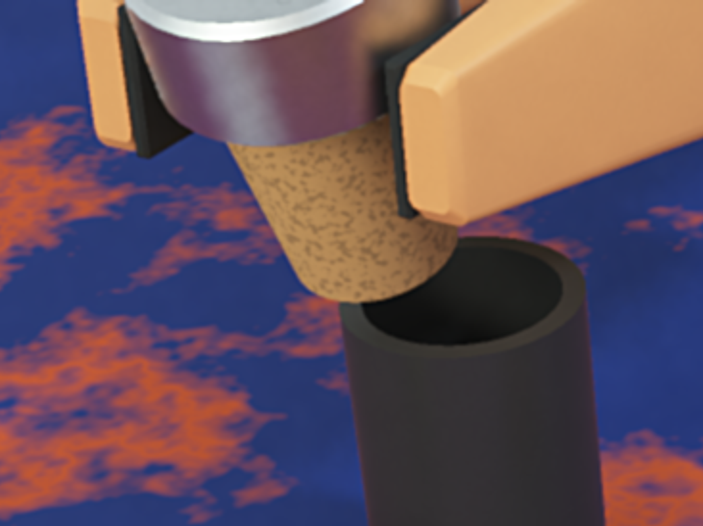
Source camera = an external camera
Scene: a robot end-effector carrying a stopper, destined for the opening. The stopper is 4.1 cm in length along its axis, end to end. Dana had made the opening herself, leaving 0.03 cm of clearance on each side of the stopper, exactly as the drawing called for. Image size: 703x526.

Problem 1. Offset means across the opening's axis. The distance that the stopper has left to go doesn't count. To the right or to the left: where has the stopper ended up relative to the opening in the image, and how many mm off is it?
To the left, 8.8 mm
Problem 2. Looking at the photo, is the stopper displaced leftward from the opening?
Yes
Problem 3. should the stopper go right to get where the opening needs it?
yes
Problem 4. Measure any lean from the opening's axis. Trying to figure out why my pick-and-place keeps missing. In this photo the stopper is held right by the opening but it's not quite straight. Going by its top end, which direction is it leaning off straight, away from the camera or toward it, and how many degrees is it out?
Toward the camera, 12°
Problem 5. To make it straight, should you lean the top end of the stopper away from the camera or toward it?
away
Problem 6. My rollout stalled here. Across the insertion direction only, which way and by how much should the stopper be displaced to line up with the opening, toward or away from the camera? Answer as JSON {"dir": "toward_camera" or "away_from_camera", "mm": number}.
{"dir": "away_from_camera", "mm": 13.1}
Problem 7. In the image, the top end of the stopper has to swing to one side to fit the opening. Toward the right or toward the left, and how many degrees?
Toward the right, 9°
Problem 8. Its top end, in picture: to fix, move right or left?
right
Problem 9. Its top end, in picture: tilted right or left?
left
